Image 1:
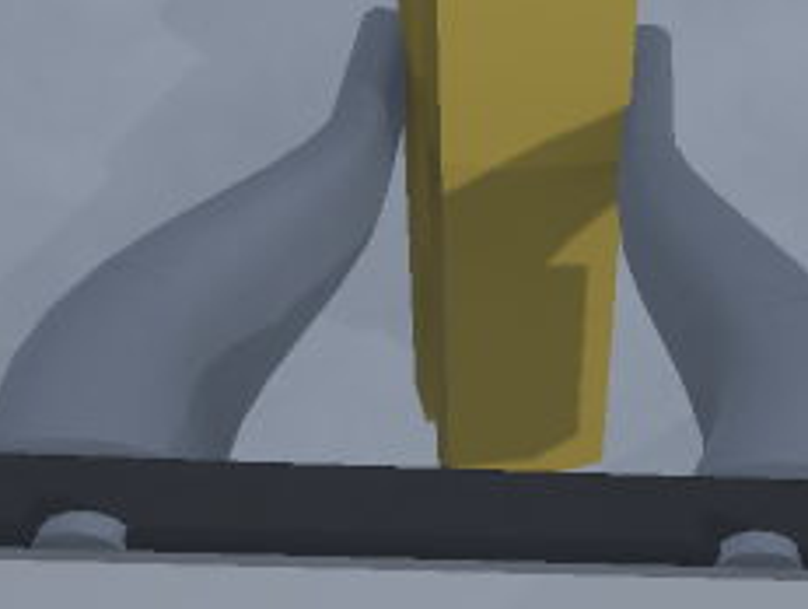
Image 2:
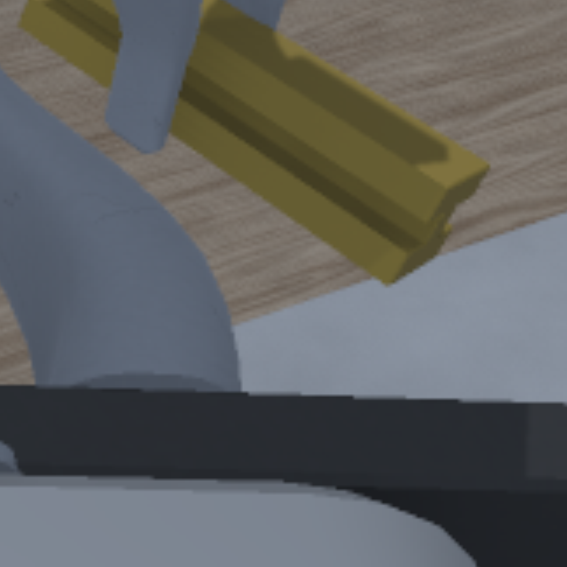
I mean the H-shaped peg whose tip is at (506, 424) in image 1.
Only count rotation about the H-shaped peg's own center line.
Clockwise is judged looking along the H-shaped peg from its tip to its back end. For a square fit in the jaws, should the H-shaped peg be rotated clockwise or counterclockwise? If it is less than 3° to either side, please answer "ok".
Counterclockwise
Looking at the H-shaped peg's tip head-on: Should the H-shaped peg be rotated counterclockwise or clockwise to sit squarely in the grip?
Counterclockwise
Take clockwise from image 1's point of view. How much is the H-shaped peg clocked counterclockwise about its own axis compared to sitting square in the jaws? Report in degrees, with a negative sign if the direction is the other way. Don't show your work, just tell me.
20
